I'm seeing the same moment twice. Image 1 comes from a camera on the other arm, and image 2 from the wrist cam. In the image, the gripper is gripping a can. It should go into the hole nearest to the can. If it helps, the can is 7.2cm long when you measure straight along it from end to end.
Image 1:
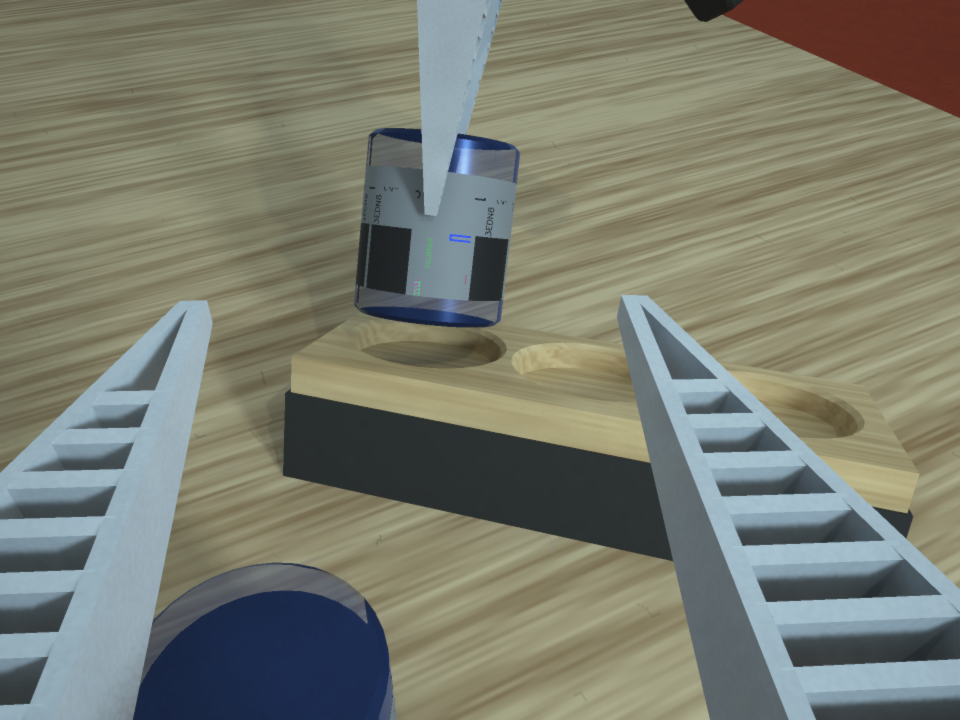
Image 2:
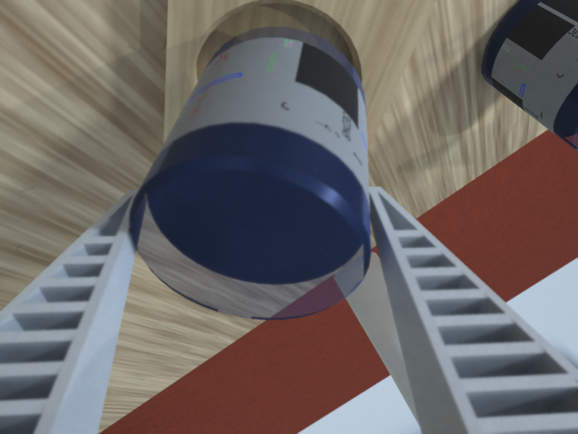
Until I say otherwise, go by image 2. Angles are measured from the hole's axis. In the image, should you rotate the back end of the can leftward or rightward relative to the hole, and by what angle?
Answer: Rightward, 10°
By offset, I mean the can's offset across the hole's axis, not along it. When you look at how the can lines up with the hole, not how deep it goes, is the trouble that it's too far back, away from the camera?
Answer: Yes
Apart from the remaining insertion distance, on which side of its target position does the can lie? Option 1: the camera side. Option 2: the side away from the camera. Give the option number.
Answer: 2
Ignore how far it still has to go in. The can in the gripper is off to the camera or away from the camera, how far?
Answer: Away from the camera, 1.3 mm.
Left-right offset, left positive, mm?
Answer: -1.7 mm
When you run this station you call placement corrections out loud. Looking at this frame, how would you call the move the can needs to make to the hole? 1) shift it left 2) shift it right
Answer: 1
